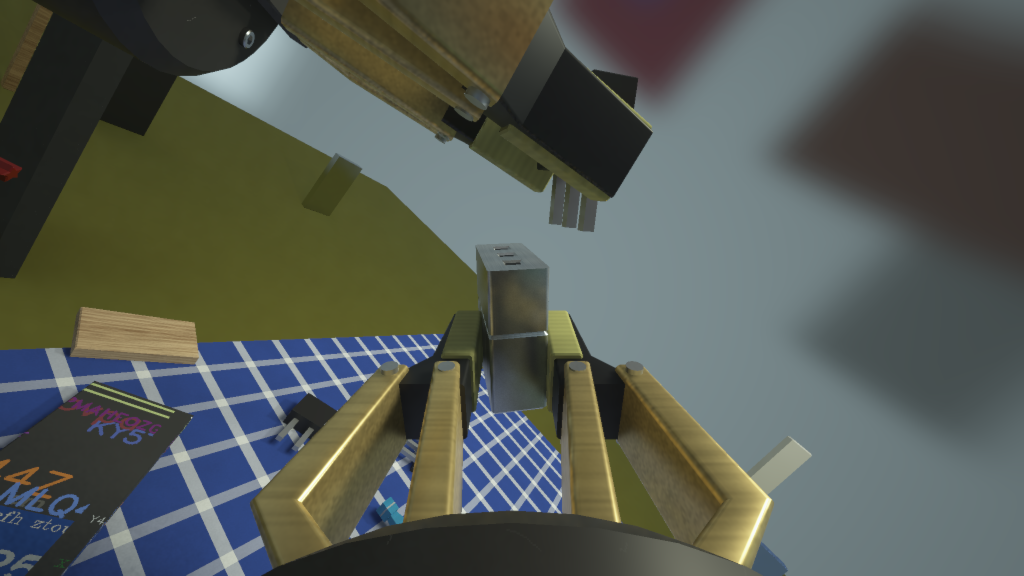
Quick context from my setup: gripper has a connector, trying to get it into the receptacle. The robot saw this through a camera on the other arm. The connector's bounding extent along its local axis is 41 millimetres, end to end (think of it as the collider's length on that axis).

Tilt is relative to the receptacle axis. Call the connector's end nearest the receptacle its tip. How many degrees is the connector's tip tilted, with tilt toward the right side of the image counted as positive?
-4°
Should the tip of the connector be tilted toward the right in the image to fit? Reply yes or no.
yes
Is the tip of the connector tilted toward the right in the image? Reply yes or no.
no
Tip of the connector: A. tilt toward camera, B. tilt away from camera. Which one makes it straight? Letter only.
B
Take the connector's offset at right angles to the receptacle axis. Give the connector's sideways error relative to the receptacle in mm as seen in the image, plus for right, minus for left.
+20.6 mm
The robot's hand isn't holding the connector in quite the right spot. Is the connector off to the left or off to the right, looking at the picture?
It's off to the right.
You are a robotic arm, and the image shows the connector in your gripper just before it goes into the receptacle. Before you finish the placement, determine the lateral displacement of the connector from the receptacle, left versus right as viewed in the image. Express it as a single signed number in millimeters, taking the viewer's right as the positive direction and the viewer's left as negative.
+20.6 mm
